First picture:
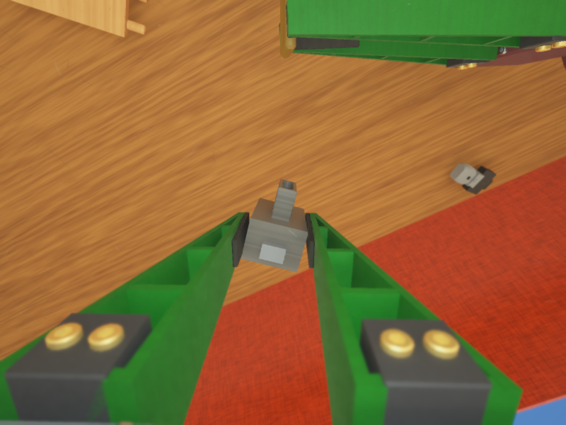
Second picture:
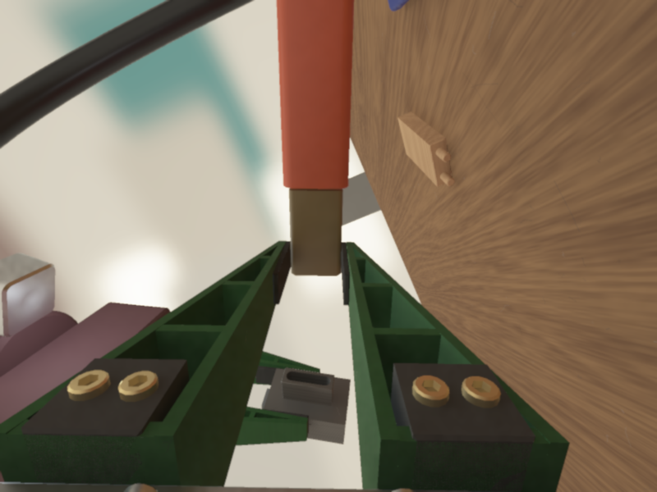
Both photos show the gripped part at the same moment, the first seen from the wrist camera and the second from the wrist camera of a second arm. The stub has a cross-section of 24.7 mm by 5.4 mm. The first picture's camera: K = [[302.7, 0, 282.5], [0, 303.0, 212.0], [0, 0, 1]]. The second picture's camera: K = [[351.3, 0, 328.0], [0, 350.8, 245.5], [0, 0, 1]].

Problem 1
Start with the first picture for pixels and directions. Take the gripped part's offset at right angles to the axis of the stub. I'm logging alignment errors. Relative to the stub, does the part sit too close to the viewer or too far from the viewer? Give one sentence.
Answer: It sits too close to the viewer.
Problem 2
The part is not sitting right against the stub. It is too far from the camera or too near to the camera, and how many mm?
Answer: Too near to the camera, by 4.5 mm.
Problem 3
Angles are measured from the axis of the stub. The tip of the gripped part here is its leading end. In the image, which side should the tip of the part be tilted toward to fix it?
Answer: Left
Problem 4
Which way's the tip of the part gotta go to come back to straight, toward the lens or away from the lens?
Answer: Toward
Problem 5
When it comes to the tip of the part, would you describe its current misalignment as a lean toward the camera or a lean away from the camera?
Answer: Away
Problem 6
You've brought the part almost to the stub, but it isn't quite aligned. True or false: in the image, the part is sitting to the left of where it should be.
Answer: False
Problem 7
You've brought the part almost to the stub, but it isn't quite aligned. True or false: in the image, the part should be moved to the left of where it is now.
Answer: True
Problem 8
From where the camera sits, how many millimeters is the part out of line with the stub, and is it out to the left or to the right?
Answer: 0.8 mm, to the right
